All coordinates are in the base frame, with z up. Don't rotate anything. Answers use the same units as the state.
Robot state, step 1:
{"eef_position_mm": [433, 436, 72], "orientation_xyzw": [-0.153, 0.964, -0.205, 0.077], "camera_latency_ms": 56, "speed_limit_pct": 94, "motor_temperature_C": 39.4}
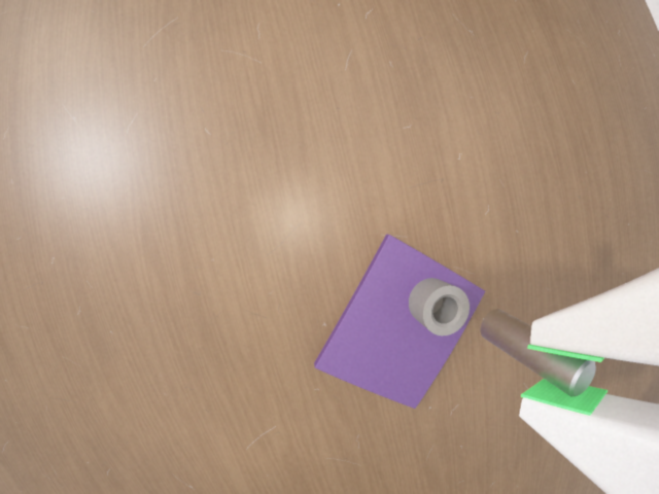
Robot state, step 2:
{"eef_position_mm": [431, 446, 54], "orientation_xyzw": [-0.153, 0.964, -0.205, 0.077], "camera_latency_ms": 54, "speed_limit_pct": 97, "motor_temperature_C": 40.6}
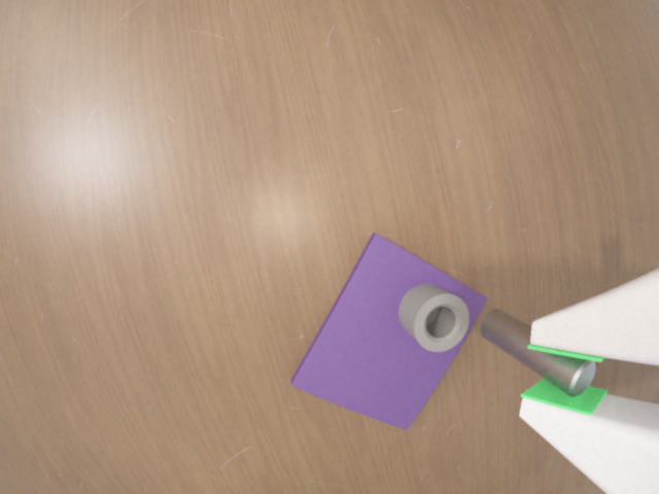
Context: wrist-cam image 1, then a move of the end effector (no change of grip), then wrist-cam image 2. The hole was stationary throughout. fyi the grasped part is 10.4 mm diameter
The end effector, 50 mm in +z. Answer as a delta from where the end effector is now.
[0, 0, 50]
